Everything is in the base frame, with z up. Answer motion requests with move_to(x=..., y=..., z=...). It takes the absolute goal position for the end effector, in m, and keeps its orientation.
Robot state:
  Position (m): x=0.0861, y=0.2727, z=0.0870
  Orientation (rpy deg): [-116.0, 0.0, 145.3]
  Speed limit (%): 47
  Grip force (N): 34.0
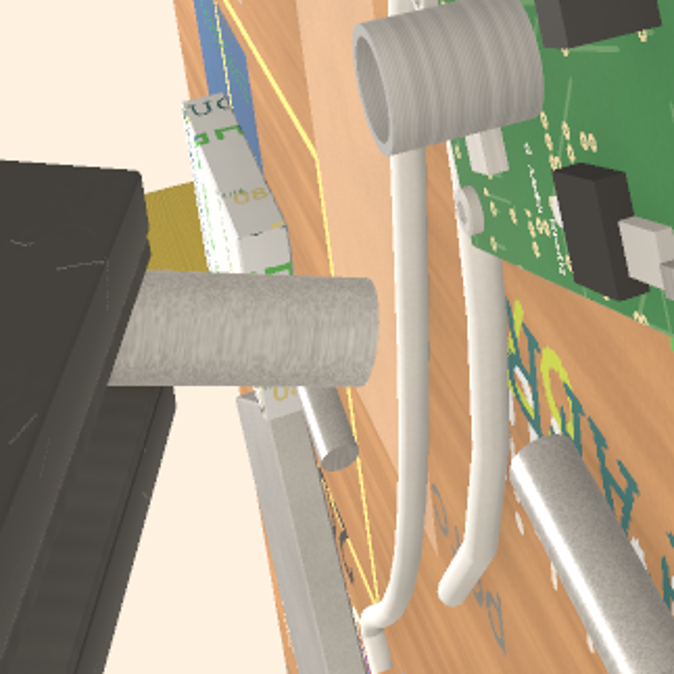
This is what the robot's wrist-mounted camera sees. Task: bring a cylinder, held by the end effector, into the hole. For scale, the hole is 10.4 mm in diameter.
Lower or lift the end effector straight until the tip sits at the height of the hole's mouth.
move_to(x=0.0861, y=0.2727, z=0.0780)
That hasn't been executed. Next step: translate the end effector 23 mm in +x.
move_to(x=0.1091, y=0.2727, z=0.0870)
